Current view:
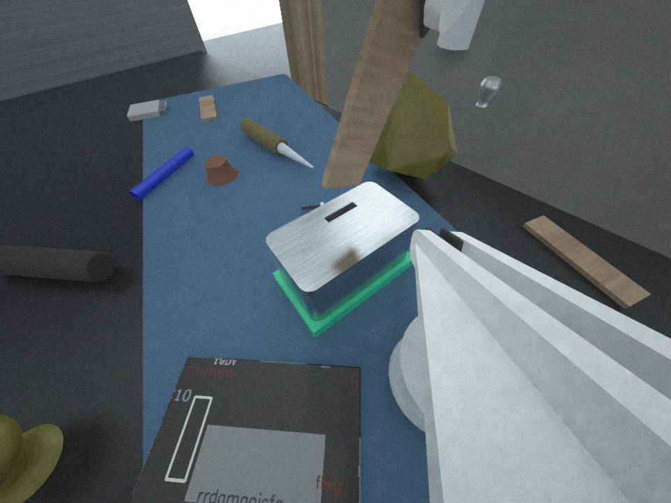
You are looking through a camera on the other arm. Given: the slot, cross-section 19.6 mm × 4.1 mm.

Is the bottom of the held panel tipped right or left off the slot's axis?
left
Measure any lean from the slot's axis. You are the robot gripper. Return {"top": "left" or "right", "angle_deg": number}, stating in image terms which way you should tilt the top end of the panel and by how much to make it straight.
{"top": "left", "angle_deg": 20}
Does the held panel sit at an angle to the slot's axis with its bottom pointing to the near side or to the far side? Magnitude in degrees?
near side, 9°
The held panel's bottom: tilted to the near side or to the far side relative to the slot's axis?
near side
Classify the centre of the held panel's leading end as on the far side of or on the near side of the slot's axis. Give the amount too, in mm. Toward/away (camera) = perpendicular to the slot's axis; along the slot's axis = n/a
near side, 11.6 mm
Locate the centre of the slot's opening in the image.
(340, 211)
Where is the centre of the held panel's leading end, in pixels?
(340, 185)
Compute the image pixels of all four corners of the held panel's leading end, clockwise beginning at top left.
(320, 184), (354, 181), (359, 185), (325, 189)
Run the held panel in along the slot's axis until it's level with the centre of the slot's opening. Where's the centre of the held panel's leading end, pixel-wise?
(341, 227)
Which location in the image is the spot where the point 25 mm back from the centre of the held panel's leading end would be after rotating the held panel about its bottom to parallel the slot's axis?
(339, 124)
